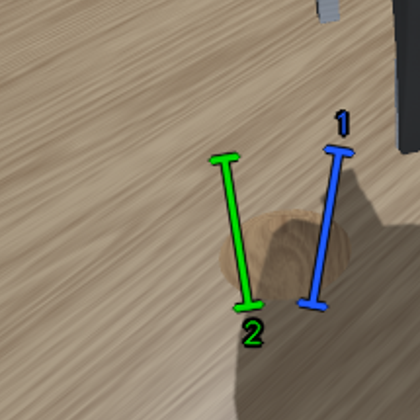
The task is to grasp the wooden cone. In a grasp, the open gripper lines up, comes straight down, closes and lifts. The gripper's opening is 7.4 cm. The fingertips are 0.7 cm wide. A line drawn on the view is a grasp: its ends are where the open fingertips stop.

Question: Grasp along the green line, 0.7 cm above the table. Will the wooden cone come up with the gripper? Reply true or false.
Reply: false
